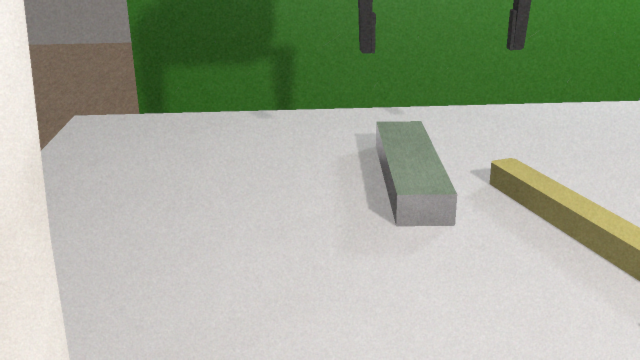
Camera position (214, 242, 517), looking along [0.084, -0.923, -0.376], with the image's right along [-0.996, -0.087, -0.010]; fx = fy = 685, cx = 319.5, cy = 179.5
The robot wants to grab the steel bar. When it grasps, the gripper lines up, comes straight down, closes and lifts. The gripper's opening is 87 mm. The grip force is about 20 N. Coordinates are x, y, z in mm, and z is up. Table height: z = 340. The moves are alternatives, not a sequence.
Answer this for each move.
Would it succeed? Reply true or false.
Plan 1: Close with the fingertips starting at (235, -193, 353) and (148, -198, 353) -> true
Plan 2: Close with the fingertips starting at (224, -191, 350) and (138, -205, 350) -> true
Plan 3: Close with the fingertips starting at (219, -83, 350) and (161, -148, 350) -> false
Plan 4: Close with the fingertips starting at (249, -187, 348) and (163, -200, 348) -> true
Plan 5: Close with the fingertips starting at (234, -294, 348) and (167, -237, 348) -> false
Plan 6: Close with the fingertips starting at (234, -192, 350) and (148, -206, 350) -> true
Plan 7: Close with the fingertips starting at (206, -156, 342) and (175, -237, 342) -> false
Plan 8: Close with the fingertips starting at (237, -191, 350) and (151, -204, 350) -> true
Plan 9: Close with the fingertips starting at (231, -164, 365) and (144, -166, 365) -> false
